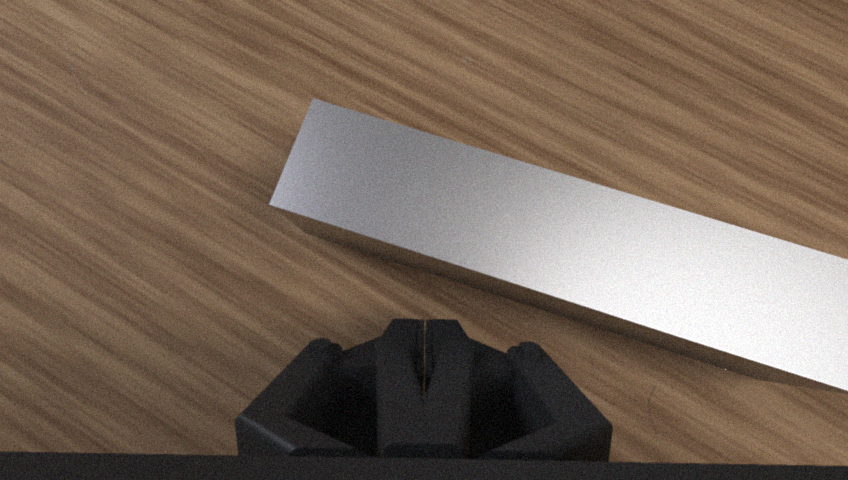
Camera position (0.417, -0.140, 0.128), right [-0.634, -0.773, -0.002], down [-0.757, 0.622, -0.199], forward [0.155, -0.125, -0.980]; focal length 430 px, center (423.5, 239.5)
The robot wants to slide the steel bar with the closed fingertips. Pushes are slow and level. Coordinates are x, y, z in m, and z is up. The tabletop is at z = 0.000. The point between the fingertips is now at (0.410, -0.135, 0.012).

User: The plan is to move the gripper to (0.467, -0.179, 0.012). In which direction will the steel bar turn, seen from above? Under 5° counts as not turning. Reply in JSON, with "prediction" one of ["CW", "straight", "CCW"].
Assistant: {"prediction": "CW"}

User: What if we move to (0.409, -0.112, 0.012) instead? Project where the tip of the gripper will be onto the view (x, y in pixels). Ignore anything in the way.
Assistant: (358, 422)

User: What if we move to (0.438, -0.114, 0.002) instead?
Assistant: (309, 328)

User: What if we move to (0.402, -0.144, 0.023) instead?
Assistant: (477, 368)
